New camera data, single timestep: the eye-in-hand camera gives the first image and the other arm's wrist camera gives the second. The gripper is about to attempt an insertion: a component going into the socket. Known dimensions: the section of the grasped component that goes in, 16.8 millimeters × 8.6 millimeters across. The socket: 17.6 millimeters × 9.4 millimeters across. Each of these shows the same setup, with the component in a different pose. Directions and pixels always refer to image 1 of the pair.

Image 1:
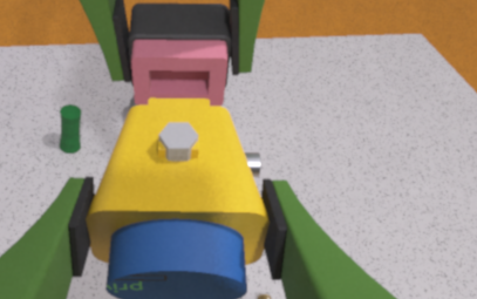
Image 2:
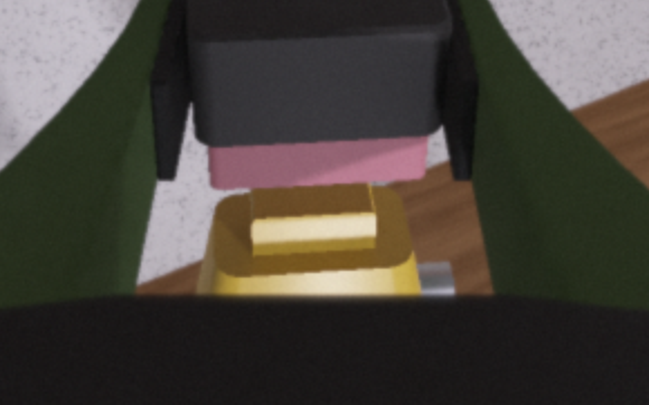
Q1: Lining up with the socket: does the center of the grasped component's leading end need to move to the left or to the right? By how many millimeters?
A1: 0 mm

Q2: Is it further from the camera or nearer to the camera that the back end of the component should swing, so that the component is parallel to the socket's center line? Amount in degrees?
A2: 0°

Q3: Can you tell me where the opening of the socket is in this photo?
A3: (179, 82)

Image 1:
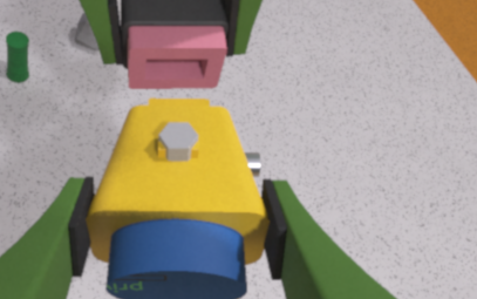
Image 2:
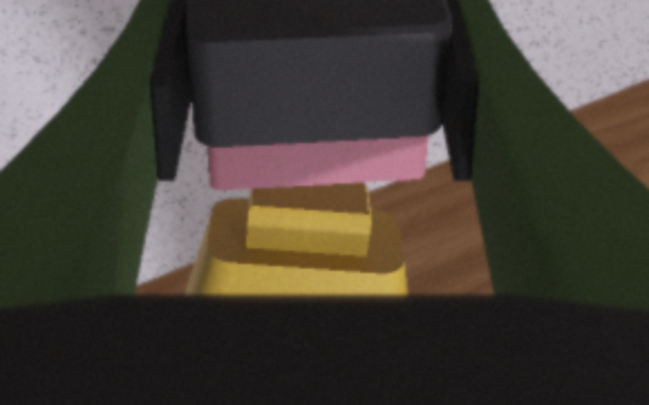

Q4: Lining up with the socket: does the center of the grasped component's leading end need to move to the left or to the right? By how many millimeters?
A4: 0 mm

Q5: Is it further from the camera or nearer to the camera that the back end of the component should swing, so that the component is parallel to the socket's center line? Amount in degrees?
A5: Further, 12°

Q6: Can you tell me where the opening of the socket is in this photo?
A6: (175, 69)

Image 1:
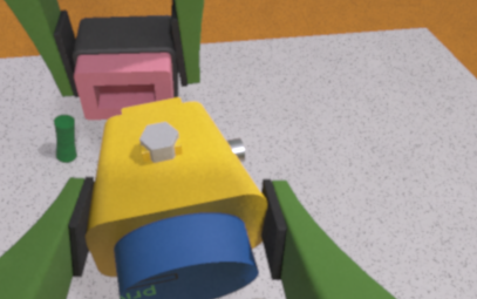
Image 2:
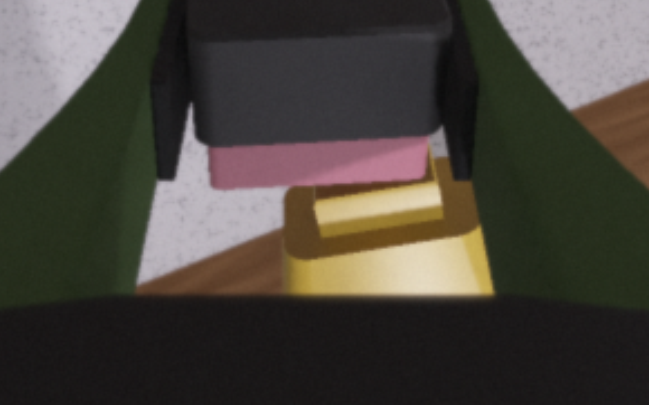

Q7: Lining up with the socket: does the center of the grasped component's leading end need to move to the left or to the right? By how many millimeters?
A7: Left, 8 mm

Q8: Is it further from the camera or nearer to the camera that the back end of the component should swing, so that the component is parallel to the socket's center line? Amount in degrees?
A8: Further, 3°

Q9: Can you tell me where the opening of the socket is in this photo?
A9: (125, 96)

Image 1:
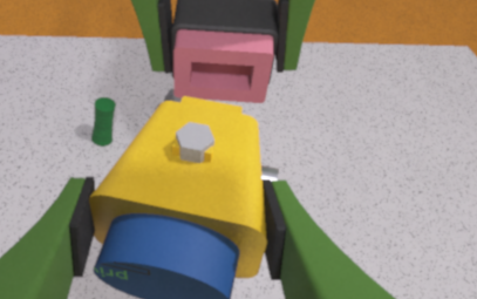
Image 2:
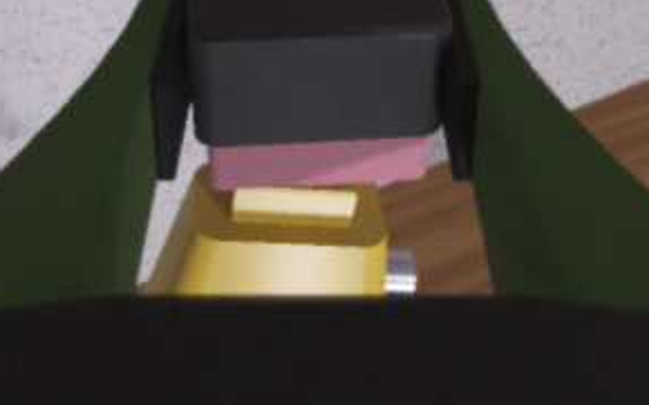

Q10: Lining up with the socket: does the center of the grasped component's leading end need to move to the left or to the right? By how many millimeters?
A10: Right, 2 mm

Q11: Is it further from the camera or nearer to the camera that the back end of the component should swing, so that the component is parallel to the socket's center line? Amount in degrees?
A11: 0°

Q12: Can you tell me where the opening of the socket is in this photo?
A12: (221, 76)
